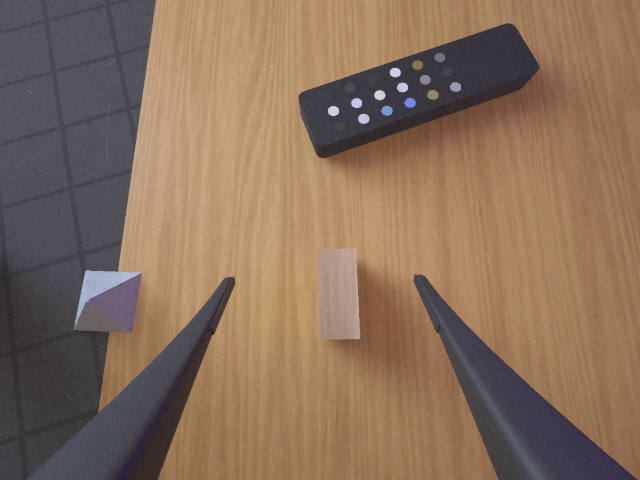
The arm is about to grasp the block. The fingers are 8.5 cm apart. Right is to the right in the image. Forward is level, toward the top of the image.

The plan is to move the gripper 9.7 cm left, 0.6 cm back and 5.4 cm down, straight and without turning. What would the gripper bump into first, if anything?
The block

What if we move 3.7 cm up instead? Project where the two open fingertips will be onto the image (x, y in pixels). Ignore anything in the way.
(205, 271) and (443, 268)
